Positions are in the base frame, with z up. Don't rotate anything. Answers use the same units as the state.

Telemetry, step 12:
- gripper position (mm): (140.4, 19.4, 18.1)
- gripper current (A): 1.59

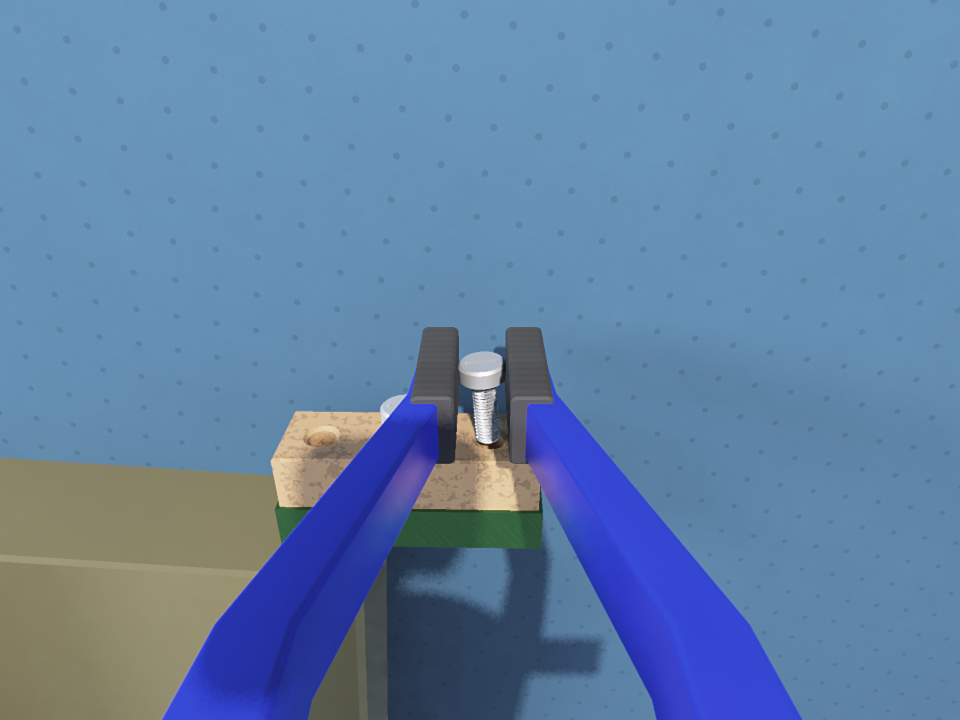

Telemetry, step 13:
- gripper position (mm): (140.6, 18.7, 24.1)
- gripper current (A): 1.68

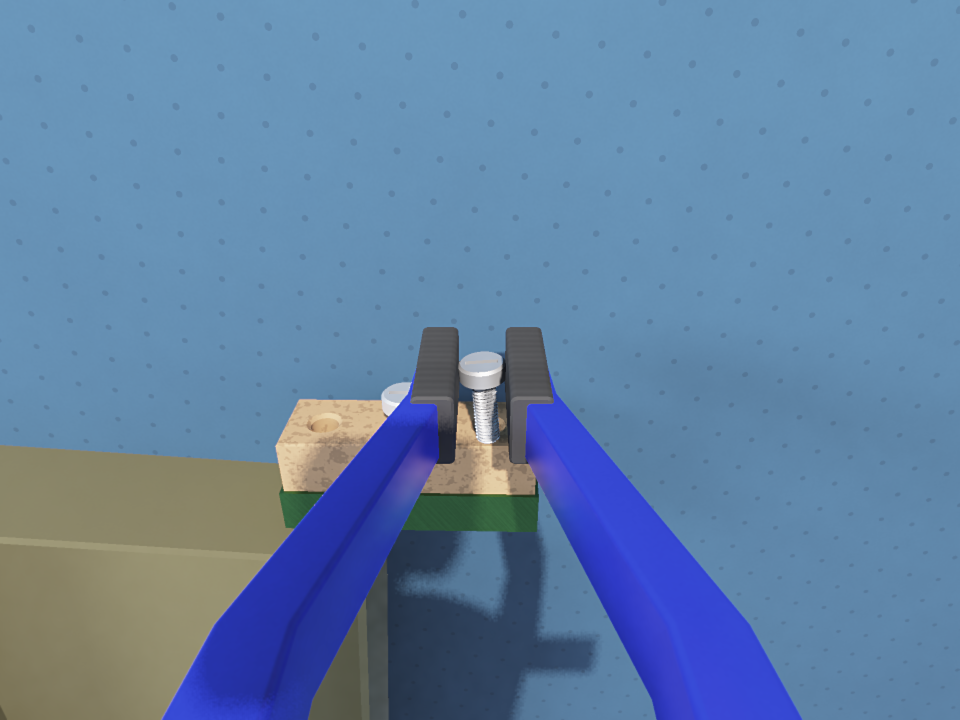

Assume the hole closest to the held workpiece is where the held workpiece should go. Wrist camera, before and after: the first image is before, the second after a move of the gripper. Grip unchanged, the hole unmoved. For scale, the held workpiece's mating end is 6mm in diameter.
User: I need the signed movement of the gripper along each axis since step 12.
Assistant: (0.2, -0.7, 6.0)
